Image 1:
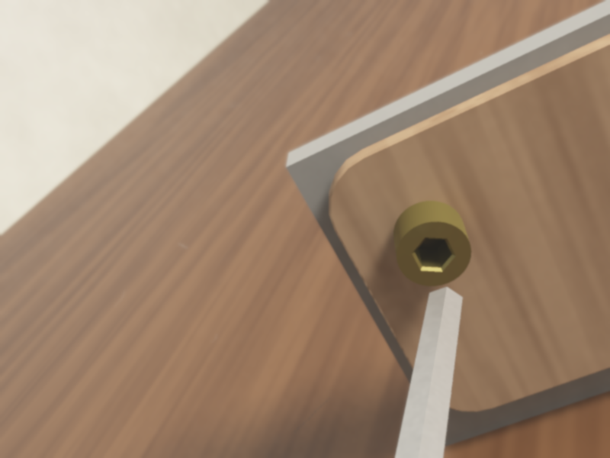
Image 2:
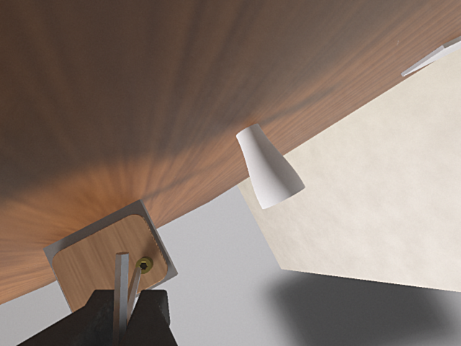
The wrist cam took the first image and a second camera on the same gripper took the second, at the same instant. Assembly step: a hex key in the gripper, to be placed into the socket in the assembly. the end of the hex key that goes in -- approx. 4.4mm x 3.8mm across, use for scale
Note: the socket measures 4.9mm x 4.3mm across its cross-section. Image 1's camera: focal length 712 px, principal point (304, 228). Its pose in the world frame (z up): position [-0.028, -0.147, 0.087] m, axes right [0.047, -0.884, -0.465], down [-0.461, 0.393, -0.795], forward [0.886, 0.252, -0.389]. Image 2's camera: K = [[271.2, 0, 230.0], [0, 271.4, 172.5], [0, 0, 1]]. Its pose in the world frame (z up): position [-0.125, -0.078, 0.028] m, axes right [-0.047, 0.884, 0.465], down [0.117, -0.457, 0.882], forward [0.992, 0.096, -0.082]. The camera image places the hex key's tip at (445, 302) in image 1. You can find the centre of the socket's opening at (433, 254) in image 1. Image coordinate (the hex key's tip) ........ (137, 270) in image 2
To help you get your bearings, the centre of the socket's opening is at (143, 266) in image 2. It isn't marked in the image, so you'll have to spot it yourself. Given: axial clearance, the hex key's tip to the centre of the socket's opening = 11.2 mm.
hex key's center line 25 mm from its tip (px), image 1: (421, 444)
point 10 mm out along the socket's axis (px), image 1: (443, 296)
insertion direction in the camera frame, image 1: [0.05, -0.46, 0.89]
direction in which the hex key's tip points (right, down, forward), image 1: [0.25, -0.40, 0.88]
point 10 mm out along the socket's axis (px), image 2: (138, 269)
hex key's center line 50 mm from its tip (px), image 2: (128, 305)
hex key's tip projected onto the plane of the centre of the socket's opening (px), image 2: (143, 266)
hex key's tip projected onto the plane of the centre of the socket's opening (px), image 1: (434, 254)

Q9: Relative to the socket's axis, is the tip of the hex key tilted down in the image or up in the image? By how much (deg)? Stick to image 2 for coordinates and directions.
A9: up, 3°

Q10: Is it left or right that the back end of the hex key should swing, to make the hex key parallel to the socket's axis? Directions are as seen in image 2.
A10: left

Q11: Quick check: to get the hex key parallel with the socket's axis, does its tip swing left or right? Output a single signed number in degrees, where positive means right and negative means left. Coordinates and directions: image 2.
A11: 12

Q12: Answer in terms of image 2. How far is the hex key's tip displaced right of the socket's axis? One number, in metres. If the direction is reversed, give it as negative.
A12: 0.000

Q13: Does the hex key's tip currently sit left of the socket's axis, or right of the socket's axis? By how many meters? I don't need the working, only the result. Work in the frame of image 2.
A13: 0.000 m

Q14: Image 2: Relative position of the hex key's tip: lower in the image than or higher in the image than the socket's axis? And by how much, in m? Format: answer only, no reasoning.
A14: 0.000 m

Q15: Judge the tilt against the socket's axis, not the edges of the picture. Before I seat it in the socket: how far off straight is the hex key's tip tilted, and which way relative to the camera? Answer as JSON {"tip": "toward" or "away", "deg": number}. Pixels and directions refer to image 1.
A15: {"tip": "away", "deg": 6}

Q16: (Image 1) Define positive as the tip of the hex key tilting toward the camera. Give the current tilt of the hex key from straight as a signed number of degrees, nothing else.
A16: -6
